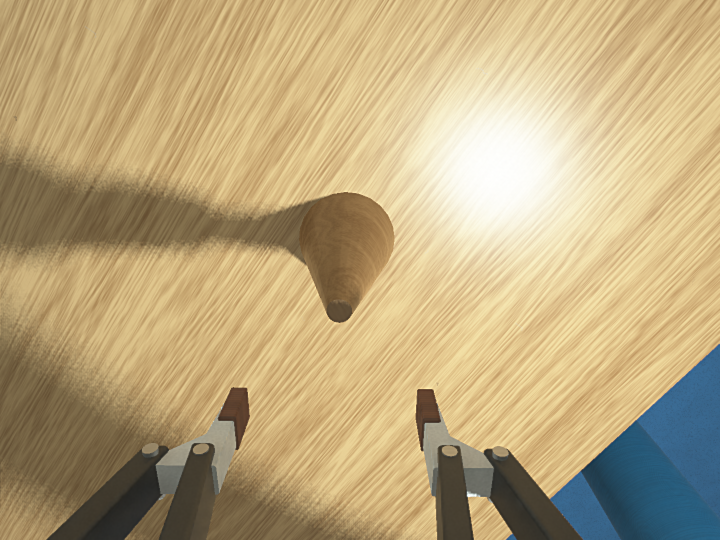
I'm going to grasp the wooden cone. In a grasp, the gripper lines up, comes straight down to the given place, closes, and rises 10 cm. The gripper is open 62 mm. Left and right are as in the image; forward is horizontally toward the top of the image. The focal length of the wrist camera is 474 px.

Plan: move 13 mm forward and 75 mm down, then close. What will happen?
It's held firmly, and lifts cleanly.

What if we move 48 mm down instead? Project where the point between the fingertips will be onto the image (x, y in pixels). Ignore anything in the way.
(338, 341)

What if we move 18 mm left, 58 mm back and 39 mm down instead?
(302, 454)
